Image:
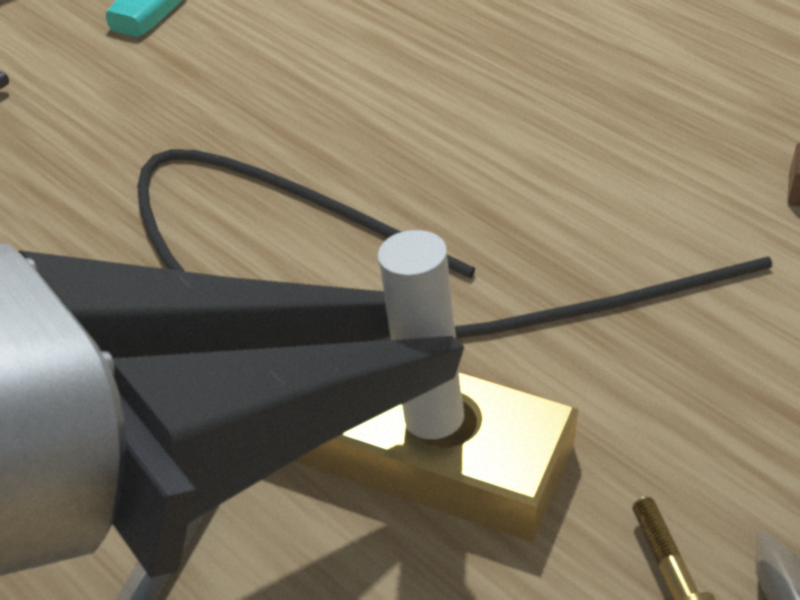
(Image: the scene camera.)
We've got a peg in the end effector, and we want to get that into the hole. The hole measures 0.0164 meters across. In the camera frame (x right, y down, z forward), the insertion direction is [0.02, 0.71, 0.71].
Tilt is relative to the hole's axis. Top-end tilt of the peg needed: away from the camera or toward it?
The top end needs tilting 3° toward the camera.

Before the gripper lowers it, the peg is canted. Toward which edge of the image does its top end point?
Left

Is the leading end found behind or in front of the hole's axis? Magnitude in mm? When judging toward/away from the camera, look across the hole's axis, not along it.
in front, 2.2 mm
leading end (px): (433, 416)
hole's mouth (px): (444, 417)
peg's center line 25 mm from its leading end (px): (424, 344)
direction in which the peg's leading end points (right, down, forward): [0.11, 0.74, 0.67]
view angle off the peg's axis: 43 degrees
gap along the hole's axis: 3.2 mm
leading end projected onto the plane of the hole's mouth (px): (433, 424)
